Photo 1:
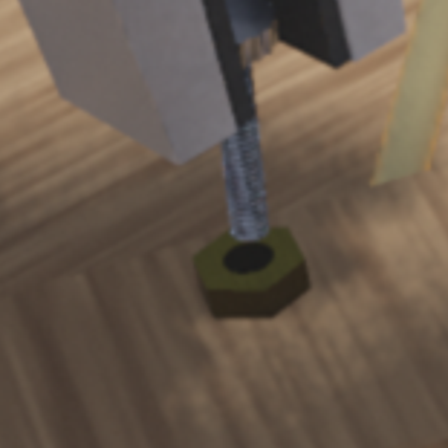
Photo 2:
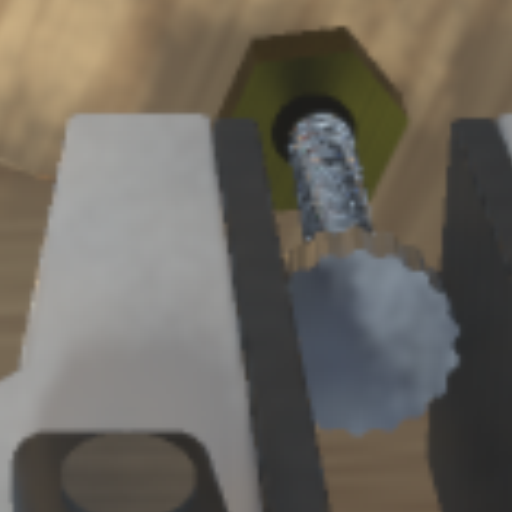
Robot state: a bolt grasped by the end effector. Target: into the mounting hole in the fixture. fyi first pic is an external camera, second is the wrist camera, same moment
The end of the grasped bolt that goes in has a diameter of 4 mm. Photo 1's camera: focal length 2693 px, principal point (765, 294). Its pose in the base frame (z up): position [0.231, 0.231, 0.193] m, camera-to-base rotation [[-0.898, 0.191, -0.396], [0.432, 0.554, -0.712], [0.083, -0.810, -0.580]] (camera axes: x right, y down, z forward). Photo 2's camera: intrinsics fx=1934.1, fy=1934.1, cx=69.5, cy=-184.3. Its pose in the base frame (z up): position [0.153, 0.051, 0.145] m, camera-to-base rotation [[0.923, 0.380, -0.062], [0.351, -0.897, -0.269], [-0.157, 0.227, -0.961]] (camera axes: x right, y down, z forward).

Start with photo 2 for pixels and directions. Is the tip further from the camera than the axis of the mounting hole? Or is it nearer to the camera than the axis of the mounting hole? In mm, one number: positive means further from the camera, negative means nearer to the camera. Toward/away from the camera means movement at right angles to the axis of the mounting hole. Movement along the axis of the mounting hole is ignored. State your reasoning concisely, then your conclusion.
Photo 2: tip at (321, 142), mounting hole at (314, 132)
Photo 1: tip at (250, 230), mounting hole at (248, 257)
Let g be the gap along the axis, d the offset away from photo 2's camera, and s the offset to the right in photo 2
s ≈ 0.3 mm
In photo 2 it looks 0.7 mm out along the axis: 0.44 g + 0.9 d = 0.7
In photo 1 it looks 2.8 mm out along the axis: 0.8 g + 0.43 d - 0.42 s = 2.8
Solving: g = 4.4 mm, d = -1.4 mm
Answer: -1.4
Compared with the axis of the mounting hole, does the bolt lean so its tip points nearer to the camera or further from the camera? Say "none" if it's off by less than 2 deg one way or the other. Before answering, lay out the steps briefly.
If it were straight, the bolt would be seen about 26° from end-on
It's seen about 21° from end-on
Its tail end leans 26 - 21 = 5° nearer to the camera, so its tip points further from the camera
Answer: Further
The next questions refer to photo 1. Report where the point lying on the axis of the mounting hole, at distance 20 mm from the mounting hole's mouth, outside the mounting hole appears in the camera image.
(214, 100)
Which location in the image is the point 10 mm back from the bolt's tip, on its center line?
(241, 153)
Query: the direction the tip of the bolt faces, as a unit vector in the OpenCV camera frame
[-0.04, 0.75, 0.66]
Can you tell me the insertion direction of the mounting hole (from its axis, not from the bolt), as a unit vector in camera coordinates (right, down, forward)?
[0.05, 0.78, 0.63]
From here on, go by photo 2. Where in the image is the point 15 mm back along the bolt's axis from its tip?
(339, 242)
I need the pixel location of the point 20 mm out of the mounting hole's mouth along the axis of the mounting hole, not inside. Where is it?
(350, 294)
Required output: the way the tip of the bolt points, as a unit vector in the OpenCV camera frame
[0.06, -0.20, 0.98]
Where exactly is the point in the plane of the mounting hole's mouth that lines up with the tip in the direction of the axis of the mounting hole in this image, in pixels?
(314, 112)
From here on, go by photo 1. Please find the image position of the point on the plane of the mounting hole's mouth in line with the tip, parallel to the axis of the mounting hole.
(257, 263)
